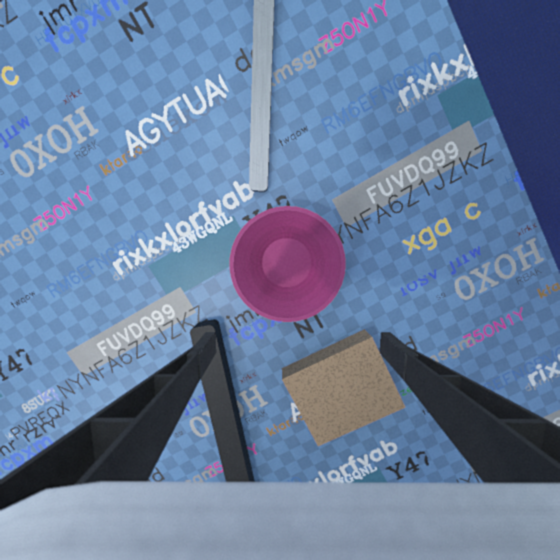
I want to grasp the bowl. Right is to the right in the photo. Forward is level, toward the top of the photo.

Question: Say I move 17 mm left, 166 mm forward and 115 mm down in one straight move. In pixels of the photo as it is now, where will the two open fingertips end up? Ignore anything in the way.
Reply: (221, 126) and (325, 126)

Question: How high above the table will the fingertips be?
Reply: -12 mm

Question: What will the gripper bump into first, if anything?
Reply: The table
